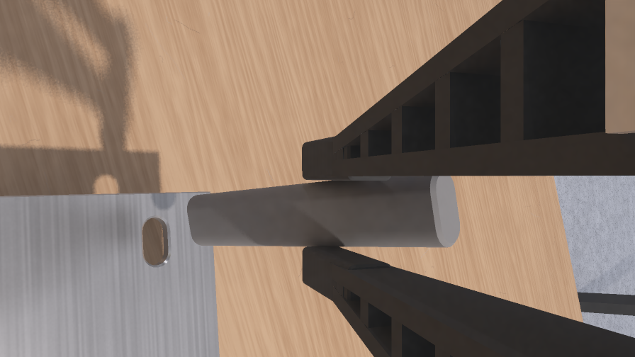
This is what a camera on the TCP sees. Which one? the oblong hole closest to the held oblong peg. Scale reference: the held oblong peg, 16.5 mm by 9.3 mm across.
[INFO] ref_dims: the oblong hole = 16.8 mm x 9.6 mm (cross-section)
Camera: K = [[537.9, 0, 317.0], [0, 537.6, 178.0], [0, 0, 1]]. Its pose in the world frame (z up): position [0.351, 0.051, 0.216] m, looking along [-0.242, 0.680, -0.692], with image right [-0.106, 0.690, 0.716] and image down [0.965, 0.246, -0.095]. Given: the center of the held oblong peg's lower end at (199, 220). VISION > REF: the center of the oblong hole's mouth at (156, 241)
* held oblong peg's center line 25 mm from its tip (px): (248, 217)
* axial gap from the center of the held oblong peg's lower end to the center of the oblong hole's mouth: 25 mm
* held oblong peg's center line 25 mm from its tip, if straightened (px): (248, 216)
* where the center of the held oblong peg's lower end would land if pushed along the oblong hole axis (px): (159, 223)
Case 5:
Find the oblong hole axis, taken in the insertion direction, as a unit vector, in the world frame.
[0.00, 0.00, -1.00]
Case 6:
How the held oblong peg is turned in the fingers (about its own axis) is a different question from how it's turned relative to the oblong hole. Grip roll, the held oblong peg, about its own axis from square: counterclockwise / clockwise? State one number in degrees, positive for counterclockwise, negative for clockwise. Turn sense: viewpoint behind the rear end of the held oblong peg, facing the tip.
8
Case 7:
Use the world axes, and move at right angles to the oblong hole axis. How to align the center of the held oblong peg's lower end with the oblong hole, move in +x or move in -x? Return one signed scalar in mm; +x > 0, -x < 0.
6
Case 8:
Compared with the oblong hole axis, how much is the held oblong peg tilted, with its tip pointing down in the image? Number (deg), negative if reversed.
-1
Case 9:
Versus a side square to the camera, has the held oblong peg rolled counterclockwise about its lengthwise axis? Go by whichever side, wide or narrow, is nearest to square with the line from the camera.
yes
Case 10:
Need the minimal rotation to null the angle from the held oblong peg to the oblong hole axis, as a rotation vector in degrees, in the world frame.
[0, -1, 0]
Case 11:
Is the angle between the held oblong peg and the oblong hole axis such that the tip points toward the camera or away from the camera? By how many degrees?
0°
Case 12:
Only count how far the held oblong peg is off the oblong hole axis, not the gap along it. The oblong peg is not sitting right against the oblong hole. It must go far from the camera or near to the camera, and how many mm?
Near to the camera, by 1 mm.
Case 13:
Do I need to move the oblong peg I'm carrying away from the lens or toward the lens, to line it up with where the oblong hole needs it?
I need to move it toward the lens.
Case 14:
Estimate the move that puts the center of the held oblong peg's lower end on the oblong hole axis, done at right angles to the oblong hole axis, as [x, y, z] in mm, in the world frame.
[6.5, 0.0, 0.0]
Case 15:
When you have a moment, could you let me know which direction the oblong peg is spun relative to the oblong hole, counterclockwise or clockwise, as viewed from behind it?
Counterclockwise
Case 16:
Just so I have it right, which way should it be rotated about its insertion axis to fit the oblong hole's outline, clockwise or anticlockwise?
Clockwise
